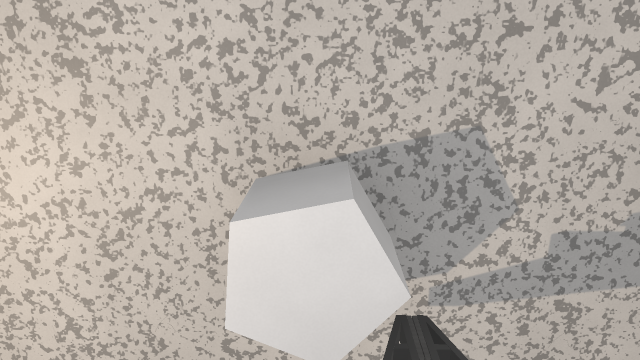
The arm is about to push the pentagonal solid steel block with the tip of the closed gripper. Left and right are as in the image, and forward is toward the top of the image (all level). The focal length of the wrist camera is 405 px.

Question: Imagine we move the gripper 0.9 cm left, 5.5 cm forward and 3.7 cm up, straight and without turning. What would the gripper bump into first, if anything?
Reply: The pentagonal solid steel block
